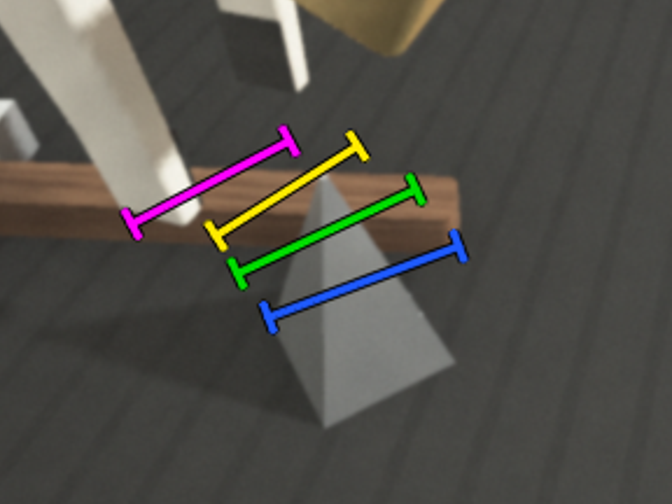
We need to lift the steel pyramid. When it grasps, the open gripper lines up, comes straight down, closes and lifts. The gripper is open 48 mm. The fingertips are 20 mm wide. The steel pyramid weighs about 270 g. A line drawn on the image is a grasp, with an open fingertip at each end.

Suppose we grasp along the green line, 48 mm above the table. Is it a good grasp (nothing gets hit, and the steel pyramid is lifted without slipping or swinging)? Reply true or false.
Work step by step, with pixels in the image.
Open fingertips: (237, 273) and (415, 189)
Way in: clear.
The fingers overlap it by 17 mm from their tips.
Width at the pads: 11 mm
Once gripped, the pads press on it about 15° from head-on.
Weight: about 270 g
Center of mass: (353, 306), 0 mm horizontally from the middle of where it's gripped
The pads can hold that.
Answer: true
